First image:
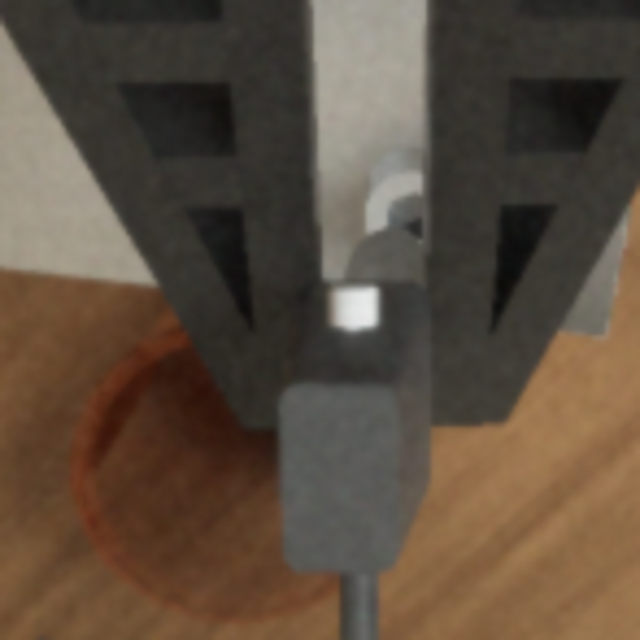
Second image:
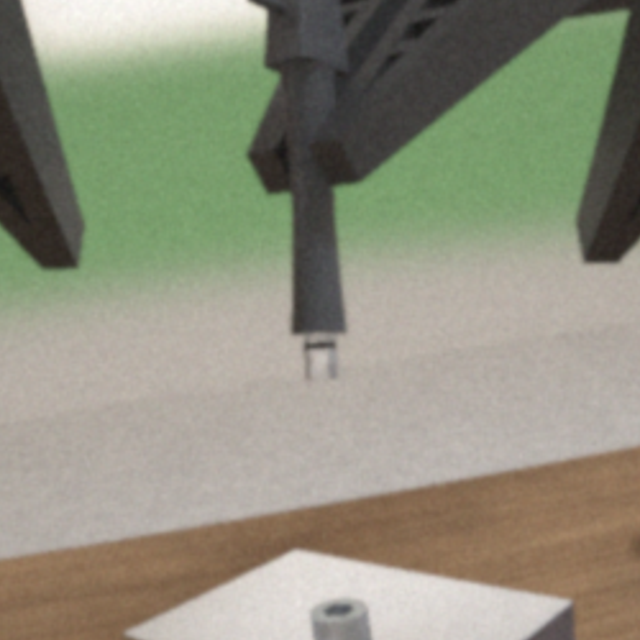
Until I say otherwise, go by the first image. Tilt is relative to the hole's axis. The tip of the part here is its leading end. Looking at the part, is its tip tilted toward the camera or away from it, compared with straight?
away
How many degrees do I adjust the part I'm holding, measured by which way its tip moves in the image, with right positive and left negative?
-2°
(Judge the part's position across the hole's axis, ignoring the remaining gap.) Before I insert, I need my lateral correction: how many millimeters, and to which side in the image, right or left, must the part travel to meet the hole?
1.3 mm, right
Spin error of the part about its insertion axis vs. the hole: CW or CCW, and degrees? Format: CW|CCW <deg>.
CCW 7
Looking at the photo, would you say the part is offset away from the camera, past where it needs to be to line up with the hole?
No
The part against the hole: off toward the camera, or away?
toward the camera
